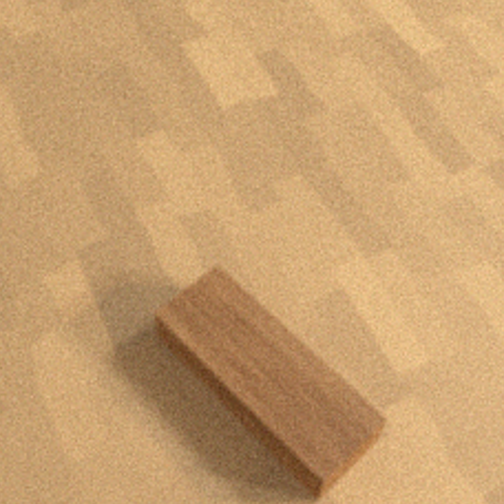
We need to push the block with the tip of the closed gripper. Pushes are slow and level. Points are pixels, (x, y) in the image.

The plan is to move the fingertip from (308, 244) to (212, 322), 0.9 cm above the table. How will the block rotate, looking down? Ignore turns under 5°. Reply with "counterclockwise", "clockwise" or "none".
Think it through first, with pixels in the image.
In the image, it goes mostly left.
The center of mass is at (264, 375). Projected to the push's height, it's at (264, 370).
The push's line passes above the center of mass.
Pushing left, above the center of mass, turns it counterclockwise.
Answer: counterclockwise
